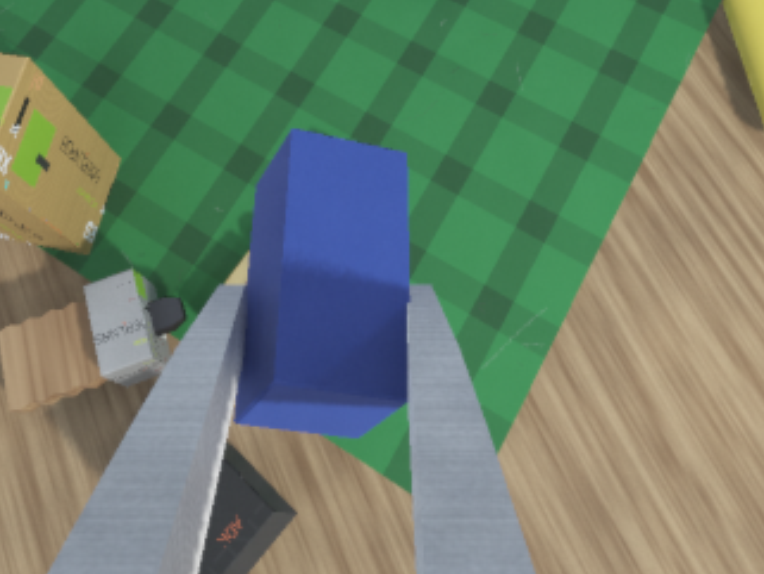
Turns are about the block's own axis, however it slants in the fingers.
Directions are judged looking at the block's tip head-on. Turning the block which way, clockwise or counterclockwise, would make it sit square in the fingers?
clockwise
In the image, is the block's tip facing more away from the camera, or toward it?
away
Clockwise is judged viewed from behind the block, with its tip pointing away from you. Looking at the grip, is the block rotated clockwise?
yes
